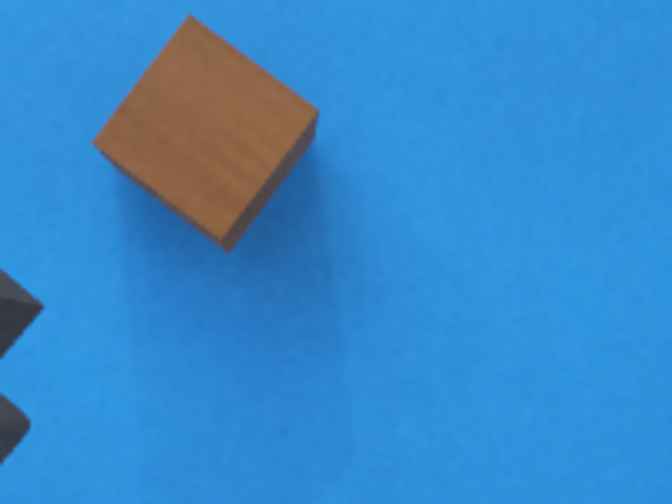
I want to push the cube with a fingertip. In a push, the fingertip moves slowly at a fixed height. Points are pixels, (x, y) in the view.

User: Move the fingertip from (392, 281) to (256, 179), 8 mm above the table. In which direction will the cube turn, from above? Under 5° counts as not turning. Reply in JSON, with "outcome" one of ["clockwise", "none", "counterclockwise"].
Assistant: {"outcome": "none"}
